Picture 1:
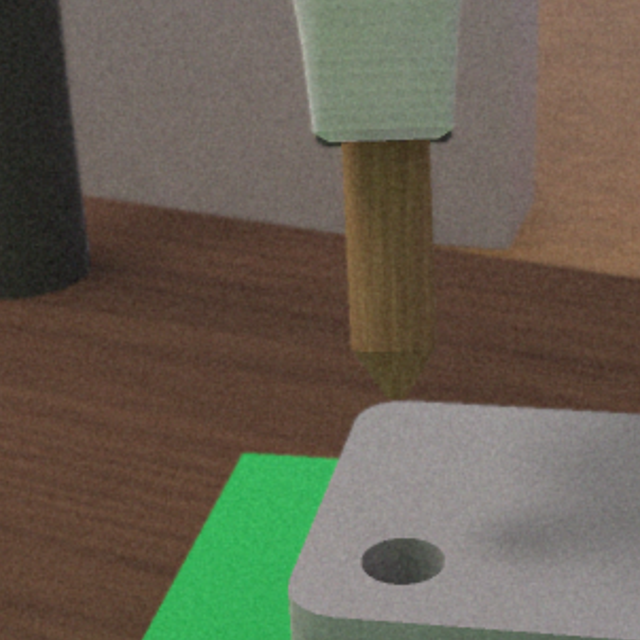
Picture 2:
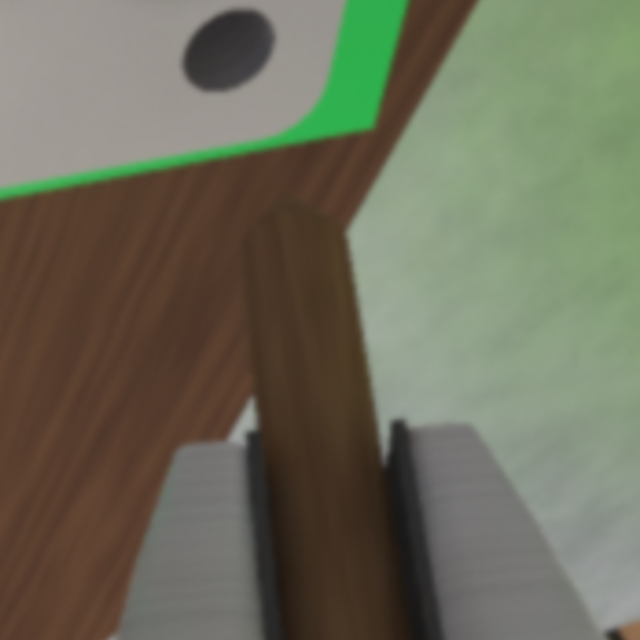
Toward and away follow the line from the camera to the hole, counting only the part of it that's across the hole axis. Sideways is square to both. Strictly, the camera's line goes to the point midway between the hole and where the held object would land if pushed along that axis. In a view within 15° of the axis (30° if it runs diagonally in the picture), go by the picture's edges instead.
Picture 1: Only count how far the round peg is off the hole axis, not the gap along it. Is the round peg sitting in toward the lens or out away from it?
out
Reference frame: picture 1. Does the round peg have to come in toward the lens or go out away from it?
in
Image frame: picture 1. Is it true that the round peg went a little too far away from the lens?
Yes
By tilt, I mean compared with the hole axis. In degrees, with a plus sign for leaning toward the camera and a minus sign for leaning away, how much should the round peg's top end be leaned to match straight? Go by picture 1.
+19°
